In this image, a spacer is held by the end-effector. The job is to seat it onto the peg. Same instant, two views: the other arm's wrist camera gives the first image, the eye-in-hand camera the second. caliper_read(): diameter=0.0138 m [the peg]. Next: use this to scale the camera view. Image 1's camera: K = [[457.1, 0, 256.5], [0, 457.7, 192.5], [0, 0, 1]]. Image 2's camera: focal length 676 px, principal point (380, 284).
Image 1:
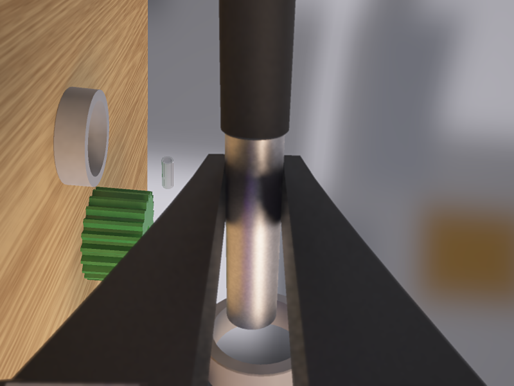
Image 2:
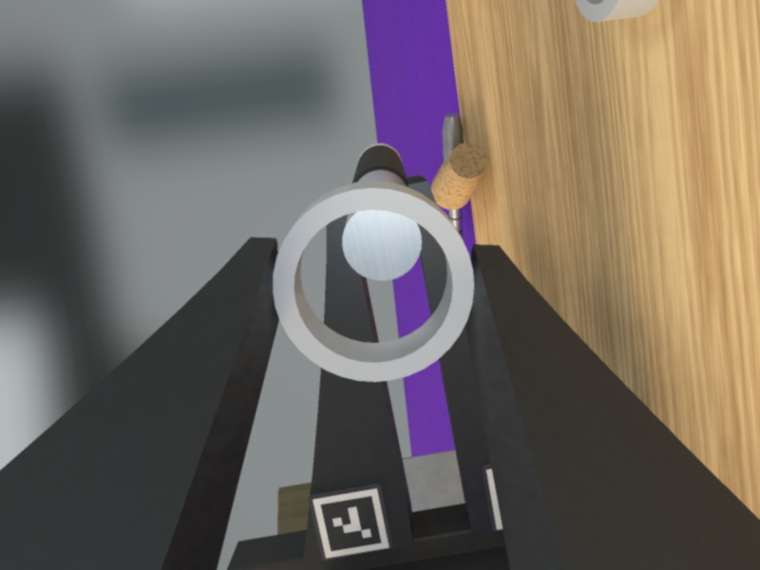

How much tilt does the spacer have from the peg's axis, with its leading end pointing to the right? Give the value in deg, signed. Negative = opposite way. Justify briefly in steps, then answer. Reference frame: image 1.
Leading end at (260, 328)
10 mm back along its center line: (259, 356)
If it were straight, that would be at (259, 356)
The difference has a component of 0.1 px to the right
At about 3.62 px/mm, that's 0.1 / 3.62 = 0.0 mm
Its tail end leans asin(0.0 / 10) = 0° that way
So: 0
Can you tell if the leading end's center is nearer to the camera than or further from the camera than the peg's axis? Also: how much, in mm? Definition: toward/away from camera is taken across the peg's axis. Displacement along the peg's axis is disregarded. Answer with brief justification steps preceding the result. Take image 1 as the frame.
Image 1: leading end at (260, 328), peg at (251, 312)
Image 2: leading end at (373, 274), peg at (381, 242)
Let g be the gap along the axis, d the offset away from image 1's camera, and s the offset to the right in image 1
s ≈ 2.5 mm
In image 1 it looks 4.0 mm out along the axis: 0.77 g - 0.64 d + 0.01 s = 4.0
In image 2 it looks 5.4 mm out along the axis: 0.21 g - 0.96 d + 0.17 s = 5.4
Solving: g = 1.0 mm, d = -5.0 mm
So: 5.0 mm nearer
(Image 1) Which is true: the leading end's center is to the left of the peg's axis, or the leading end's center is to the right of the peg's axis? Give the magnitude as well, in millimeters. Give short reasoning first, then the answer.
Leading end at (260, 328), peg at (251, 312)
Gap along the axis ≈ 1.0 mm
Pushed straight on, it lands at (260, 325)
Its miss has a component of 9.1 px to the right
Scale that way ≈ 3.69 px/mm
Offset = 9.1 / 3.69 = 2.5 mm
So: 2.5 mm right
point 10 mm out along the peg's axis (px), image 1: (251, 340)
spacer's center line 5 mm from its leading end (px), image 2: (373, 281)
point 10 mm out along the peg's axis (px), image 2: (382, 255)
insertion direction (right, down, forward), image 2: [0.00, -0.27, 0.96]
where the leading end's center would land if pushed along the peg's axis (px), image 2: (373, 272)
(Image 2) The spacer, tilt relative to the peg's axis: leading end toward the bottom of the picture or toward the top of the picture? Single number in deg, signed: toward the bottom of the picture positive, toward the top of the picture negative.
0
